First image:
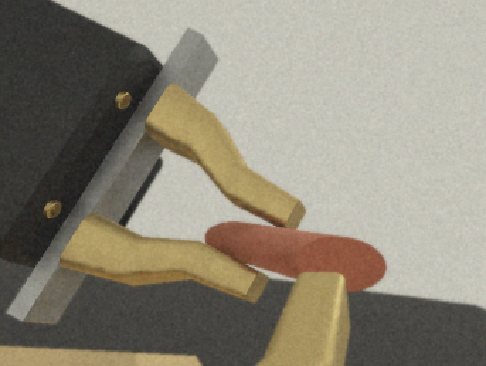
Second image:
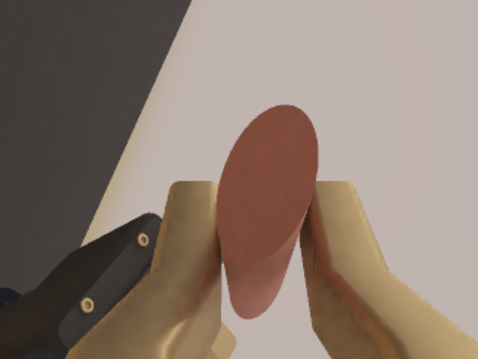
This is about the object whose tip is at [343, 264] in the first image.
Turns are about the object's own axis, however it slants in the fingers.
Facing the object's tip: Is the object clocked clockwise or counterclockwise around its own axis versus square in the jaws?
Counterclockwise
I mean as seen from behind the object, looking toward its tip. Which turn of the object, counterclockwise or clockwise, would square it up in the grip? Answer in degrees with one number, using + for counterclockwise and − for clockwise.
20
